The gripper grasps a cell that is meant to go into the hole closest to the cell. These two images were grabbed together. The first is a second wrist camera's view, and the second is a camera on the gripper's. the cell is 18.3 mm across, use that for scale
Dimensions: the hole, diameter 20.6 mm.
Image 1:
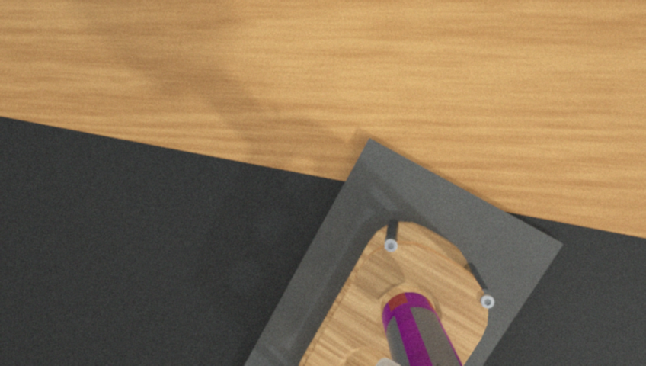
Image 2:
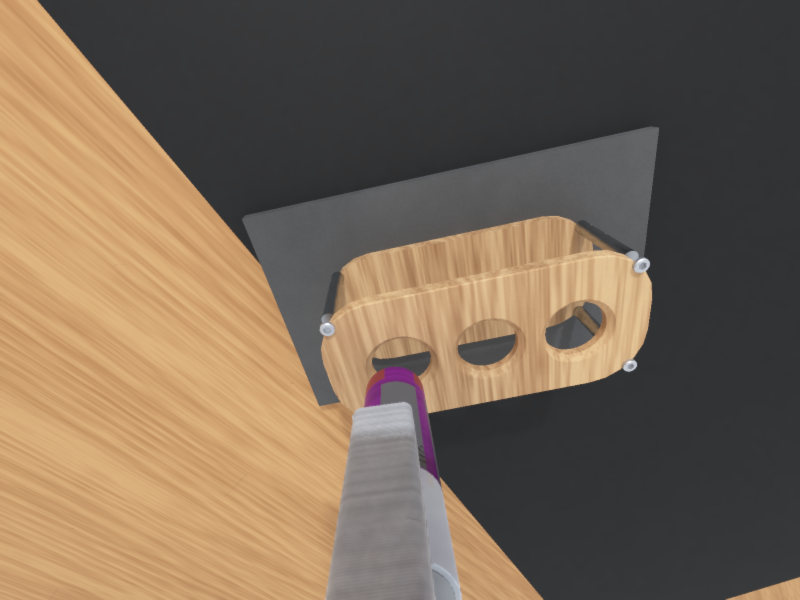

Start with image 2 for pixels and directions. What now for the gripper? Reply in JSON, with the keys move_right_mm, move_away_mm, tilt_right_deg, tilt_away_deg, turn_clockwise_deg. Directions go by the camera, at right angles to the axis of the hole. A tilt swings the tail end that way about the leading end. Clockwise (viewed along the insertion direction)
{"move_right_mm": 3.1, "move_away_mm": -2.2, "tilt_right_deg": 1, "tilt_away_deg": 13, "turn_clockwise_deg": 0}
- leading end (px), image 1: (408, 315)
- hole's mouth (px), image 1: (407, 314)
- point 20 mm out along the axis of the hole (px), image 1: (408, 340)
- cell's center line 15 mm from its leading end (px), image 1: (418, 342)
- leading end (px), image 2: (394, 392)
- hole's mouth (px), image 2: (402, 367)
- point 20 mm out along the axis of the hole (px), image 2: (406, 410)
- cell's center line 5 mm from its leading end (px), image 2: (395, 400)
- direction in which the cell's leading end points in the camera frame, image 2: [-0.03, -0.26, 0.96]
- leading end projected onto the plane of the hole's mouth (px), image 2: (393, 373)
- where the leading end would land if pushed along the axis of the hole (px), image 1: (407, 304)
